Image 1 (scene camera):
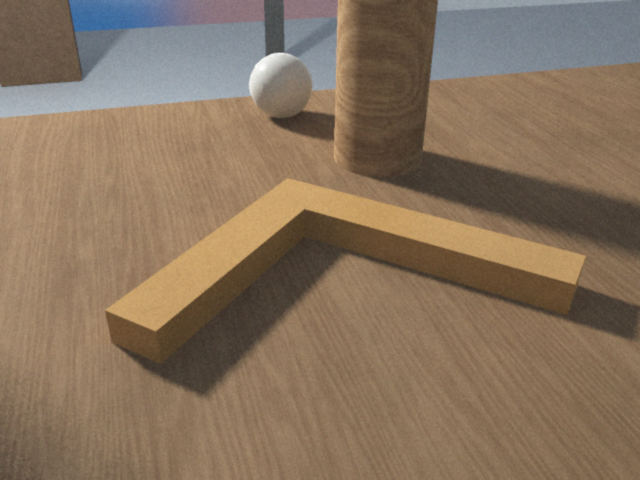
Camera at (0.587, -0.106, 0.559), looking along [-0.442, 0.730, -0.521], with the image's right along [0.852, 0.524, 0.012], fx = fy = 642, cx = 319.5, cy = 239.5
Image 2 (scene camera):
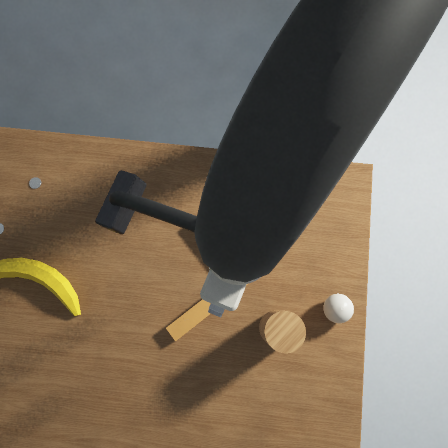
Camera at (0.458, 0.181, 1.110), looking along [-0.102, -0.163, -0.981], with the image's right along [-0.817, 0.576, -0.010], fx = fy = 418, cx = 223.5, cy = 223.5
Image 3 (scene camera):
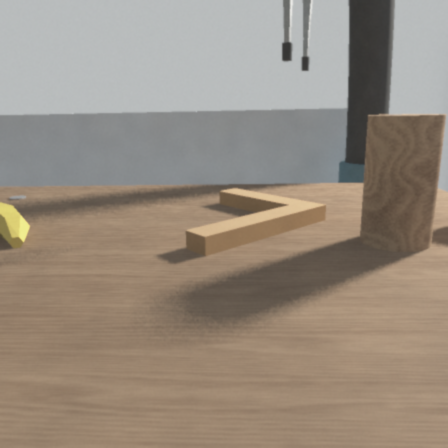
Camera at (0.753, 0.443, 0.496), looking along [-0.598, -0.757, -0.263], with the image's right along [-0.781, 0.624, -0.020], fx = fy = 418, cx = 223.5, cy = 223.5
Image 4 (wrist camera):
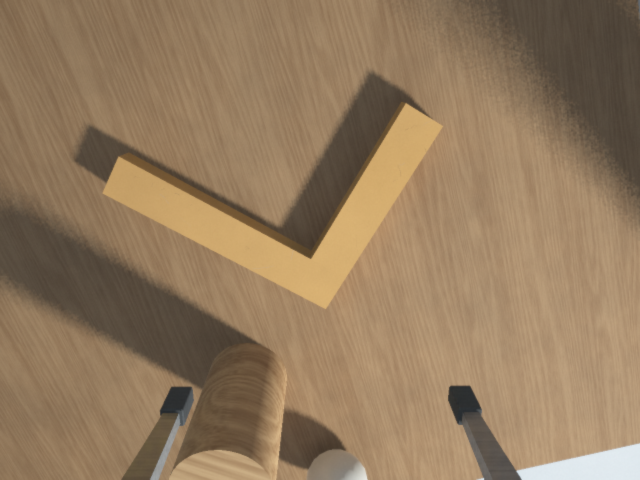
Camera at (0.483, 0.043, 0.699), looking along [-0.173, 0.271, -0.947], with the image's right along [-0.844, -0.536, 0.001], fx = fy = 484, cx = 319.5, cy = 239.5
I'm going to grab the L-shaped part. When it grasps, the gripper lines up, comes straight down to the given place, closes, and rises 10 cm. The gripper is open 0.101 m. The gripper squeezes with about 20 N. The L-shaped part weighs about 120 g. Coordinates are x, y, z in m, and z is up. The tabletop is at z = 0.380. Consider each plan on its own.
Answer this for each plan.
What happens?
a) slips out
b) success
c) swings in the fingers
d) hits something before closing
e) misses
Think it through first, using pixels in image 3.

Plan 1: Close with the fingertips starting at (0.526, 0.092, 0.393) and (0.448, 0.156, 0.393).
Open fingertips: (184, 215) and (283, 214)
Their height above the table: 0.013 m
Way in: a finger hits the L-shaped part at (284, 211).
Answer: d

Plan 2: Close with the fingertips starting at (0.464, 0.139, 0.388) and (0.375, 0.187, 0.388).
Open fingertips: (260, 218) and (352, 212)
Their height above the table: 0.008 m
Way in: clear.
The fingers overlap it by 0.009 m from their tips.
Width at the pads: 0.057 m
Once gripped, the pads press on it about 20° from head-on.
Weight: about 120 g
Center of mass: (261, 214), 0.040 m horizontally from the middle of where it's gripped
The pads can hold that.
Answer: b
